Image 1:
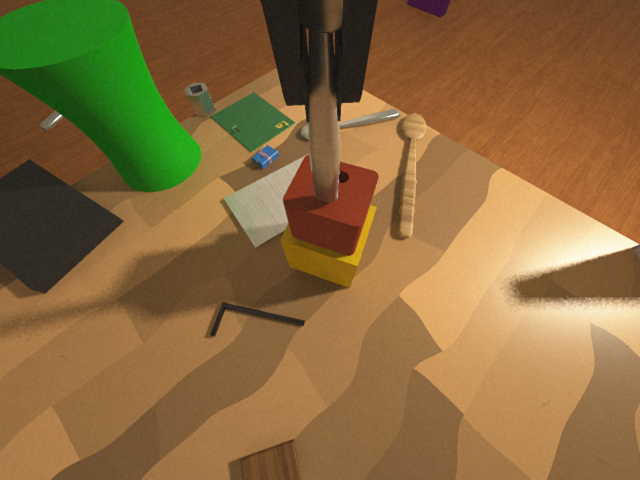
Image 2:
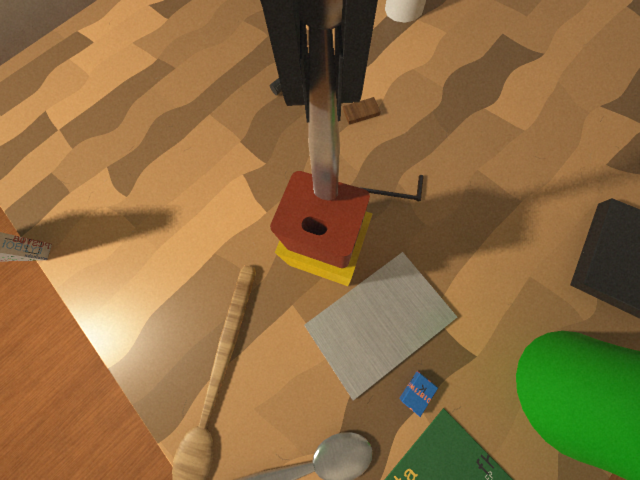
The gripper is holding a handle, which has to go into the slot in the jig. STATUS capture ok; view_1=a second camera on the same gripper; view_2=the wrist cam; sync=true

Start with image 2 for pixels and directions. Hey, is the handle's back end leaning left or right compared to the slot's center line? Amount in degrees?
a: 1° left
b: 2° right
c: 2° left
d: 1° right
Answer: b

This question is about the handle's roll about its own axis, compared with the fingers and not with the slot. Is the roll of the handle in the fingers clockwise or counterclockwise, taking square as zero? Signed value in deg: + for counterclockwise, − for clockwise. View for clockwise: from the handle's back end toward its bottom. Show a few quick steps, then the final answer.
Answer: Across its bottom, its midline runs from (319, 194) to (332, 198)
Square in the fingers, that would run from (319, 196) to (332, 196)
So it's rolled about 18° clockwise
So: -18

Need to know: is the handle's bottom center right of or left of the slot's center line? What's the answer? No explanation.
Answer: Right

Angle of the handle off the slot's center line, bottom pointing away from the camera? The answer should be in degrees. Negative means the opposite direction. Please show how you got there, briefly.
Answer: If it were straight, the handle would be seen about 26° from end-on
It's seen about 31° from end-on
Its back end leans 31 - 26 = 5° away from the camera, so its bottom points towards the camera
So: -5

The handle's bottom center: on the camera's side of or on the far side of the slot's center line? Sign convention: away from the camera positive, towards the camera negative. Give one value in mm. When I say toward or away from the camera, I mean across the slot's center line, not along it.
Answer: +14.5

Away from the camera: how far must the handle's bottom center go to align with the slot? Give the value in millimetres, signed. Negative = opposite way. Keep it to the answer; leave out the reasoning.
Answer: -14.5

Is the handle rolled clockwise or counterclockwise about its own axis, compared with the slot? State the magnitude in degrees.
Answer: 4° counterclockwise
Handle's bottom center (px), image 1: (326, 198)
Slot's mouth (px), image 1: (336, 175)
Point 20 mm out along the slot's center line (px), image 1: (338, 146)
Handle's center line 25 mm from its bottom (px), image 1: (325, 168)
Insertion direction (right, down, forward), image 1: [0.01, 0.44, 0.90]
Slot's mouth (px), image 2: (314, 225)
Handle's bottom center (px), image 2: (325, 196)
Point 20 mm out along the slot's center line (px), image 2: (310, 210)
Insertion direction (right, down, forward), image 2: [0.07, 0.27, 0.96]
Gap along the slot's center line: 0.6 mm
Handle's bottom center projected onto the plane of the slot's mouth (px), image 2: (326, 197)
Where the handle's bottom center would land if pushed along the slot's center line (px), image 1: (326, 199)

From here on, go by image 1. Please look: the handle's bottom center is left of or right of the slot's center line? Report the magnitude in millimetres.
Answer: 5.0 mm left

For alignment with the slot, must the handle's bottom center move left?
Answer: No
